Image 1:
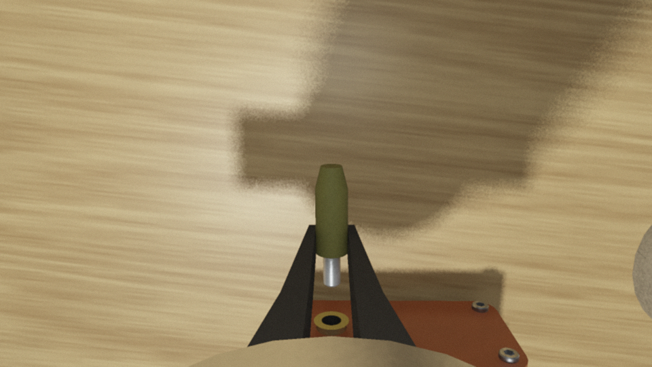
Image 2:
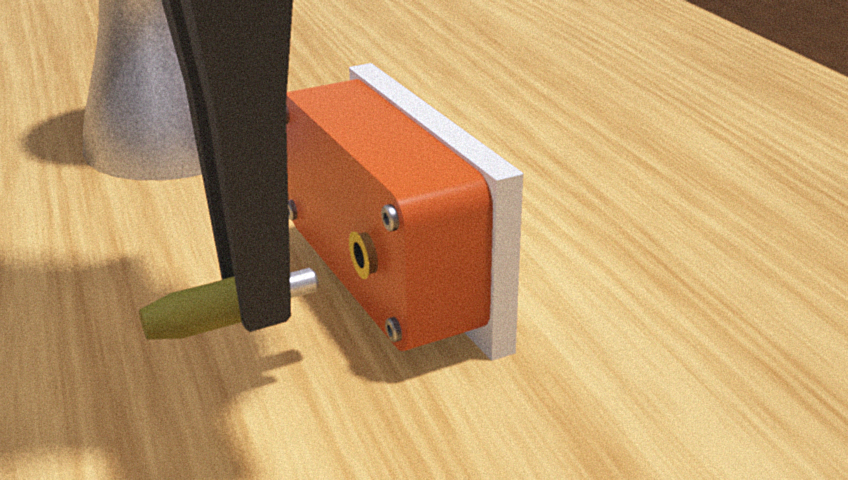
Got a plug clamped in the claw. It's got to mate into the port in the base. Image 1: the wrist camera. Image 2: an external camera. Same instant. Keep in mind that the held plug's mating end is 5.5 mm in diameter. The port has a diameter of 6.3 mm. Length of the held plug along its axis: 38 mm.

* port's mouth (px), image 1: (331, 320)
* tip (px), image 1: (332, 284)
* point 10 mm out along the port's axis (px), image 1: (331, 291)
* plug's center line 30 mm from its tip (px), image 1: (331, 193)
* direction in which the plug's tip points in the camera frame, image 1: [0.01, 0.97, 0.25]
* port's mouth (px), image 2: (359, 255)
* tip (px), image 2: (315, 279)
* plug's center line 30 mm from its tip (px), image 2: (183, 314)
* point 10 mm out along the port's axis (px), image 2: (317, 265)
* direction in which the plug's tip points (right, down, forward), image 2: [0.89, -0.23, 0.40]
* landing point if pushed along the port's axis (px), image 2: (359, 267)
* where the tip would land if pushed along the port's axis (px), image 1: (331, 315)

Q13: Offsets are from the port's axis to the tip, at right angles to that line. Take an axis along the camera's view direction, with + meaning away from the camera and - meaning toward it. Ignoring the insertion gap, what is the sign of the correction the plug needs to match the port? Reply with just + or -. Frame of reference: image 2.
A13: -

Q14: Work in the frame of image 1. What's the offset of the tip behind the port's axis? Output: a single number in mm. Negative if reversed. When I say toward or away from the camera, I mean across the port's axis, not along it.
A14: 3.3
